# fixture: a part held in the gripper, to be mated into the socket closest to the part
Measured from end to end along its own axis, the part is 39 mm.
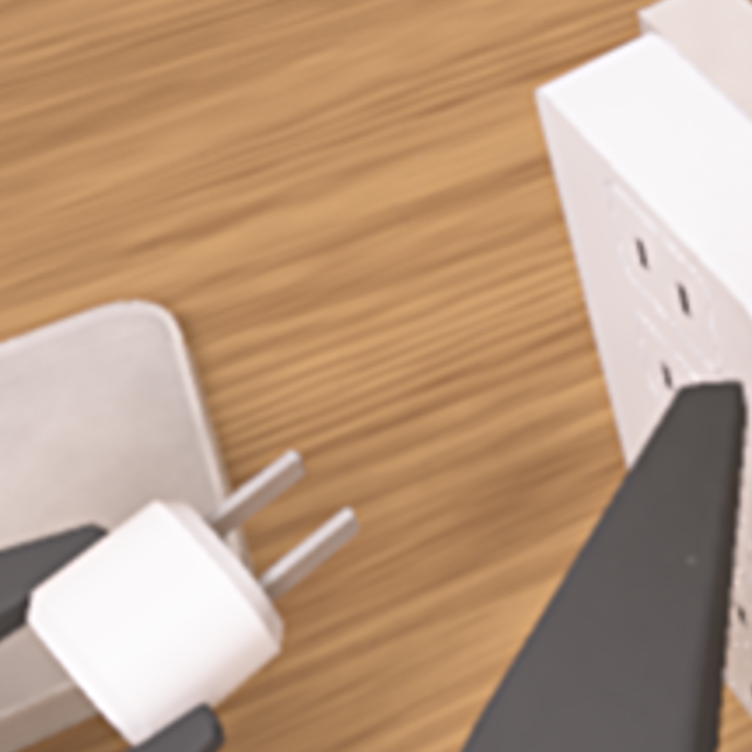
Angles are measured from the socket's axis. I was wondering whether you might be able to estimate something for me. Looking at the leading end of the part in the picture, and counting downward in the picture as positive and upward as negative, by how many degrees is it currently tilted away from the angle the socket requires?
-9°
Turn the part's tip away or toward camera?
toward
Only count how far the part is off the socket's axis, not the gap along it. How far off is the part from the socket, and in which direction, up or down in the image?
2.3 mm down
